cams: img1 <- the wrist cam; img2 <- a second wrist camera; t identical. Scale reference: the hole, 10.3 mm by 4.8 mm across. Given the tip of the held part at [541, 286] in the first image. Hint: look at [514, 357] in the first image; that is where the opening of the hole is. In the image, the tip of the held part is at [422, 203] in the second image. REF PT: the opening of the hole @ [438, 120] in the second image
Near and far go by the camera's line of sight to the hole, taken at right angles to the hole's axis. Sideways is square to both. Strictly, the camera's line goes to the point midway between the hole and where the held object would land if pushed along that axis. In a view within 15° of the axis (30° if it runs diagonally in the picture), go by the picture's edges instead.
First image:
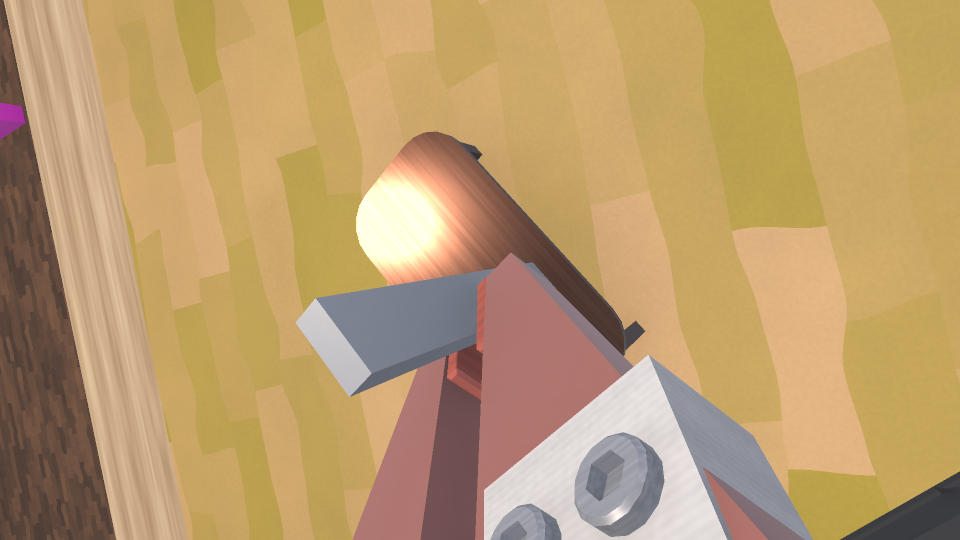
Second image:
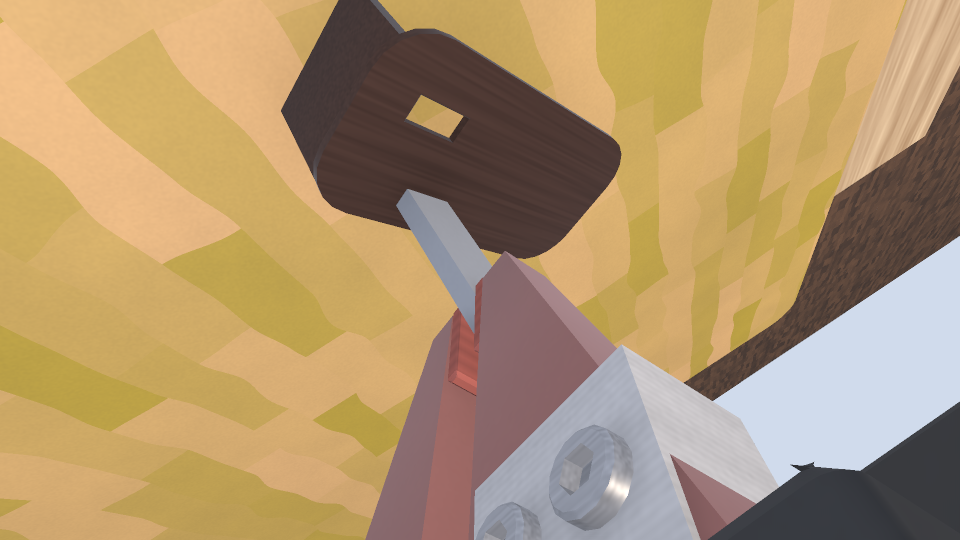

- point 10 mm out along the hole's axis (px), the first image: [493, 369]
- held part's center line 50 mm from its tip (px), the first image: [385, 331]
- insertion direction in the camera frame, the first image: [0.44, -0.07, 0.90]
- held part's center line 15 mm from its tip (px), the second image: [459, 261]
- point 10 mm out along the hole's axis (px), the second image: [466, 156]
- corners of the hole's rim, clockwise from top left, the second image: [421, 95], [469, 119], [453, 143], [404, 122]
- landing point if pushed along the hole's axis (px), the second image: [419, 199]
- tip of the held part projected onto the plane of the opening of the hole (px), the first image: [544, 286]
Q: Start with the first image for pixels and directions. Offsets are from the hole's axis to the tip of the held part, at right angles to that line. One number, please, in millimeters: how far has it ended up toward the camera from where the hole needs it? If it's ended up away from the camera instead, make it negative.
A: +11.5 mm
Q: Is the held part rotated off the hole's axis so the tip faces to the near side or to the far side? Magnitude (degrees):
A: 0°
